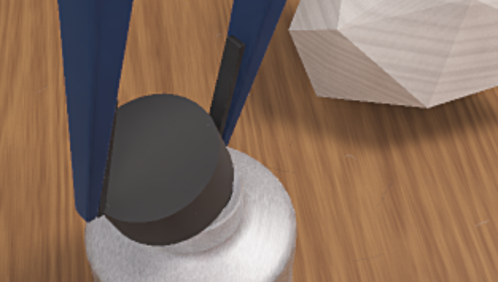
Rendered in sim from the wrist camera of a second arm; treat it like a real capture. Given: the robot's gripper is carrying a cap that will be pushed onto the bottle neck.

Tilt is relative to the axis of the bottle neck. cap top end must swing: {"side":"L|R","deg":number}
{"side":"R","deg":15}
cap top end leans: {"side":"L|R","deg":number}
{"side":"L","deg":15}
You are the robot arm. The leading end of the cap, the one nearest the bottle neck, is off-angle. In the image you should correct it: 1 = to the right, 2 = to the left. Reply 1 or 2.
2
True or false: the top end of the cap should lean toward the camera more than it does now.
False
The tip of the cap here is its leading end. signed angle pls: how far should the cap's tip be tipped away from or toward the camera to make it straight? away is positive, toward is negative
-8°
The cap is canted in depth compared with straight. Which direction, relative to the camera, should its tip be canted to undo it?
Toward the camera
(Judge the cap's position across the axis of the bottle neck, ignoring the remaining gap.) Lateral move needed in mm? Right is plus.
5 mm
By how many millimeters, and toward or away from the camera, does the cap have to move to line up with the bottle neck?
2 mm away from the camera.
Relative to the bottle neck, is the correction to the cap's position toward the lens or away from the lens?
Away from the lens
